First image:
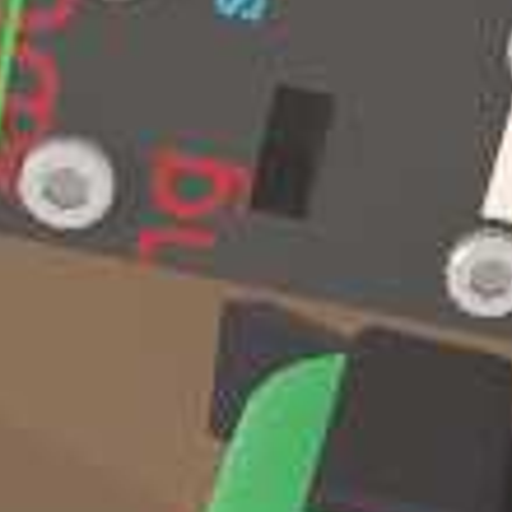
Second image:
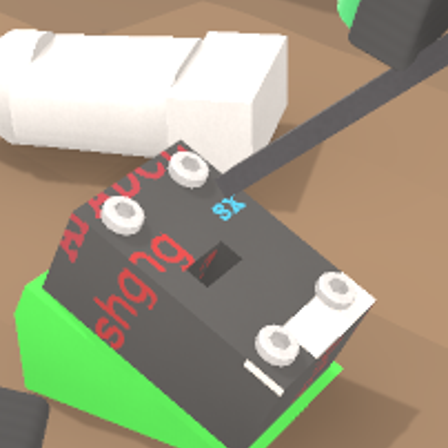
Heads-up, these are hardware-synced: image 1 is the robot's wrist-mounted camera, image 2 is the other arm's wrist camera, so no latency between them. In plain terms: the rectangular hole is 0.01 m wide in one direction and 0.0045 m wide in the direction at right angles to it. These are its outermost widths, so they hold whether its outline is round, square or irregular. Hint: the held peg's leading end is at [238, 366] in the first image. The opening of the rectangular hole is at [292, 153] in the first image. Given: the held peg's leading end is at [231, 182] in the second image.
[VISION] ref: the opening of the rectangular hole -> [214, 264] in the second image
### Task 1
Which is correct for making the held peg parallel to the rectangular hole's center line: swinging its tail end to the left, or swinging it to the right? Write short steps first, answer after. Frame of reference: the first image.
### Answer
Tip at [238, 366]
10 mm back along its center line: [306, 401]
If it were straight, that would be at [231, 442]
The difference has a component of 72.4 px to the right
At about 16.53 px/mm, that's 72.4 / 16.53 = 4.4 mm
Its tail end leans asin(4.4 / 10) = 26° that way, so its tip points to the left
So: Left

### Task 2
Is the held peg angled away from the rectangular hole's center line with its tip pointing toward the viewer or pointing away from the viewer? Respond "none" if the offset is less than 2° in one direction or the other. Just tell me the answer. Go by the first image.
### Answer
Away

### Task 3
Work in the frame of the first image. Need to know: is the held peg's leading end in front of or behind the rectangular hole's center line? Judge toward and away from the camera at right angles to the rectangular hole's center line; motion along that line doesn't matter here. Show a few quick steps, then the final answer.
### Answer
The first image: tip at [238, 366], rectangular hole at [292, 153]
The second image: tip at [231, 182], rectangular hole at [214, 264]
Let g be the gap along the axis, d the offset away from the first image's camera, and s the offset to the right in the first image
s ≈ -2.6 mm
In the first image it looks 14.0 mm out along the axis: 0.38 g + 0.93 d + 0.02 s = 14.0
In the second image it looks 11.1 mm out along the axis: 0.74 g - 0.67 d - 0.08 s = 11.1
Solving: g = 20.7 mm, d = 6.6 mm
So: Behind

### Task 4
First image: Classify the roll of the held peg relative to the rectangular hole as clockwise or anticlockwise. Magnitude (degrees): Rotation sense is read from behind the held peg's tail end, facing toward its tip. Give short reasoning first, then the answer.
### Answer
Across its tip, its midline runs from [230, 432] to [245, 300]
Matched to the rectangular hole, that would run from [228, 432] to [248, 300]
So it's rolled about 2° anticlockwise
So: Anticlockwise, 2°
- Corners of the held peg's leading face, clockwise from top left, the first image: [222, 299], [268, 301], [253, 432], [207, 432]
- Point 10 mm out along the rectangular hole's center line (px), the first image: [289, 208]
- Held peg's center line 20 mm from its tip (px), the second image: [348, 110]
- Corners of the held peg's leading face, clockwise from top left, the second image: [214, 179], [235, 164], [247, 184], [226, 200]
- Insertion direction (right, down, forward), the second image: [-0.36, 0.58, 0.73]
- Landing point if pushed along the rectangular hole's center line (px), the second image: [181, 277]
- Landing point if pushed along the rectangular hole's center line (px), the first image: [249, 234]

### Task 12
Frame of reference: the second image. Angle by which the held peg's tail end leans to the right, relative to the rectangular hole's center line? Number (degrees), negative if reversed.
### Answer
28
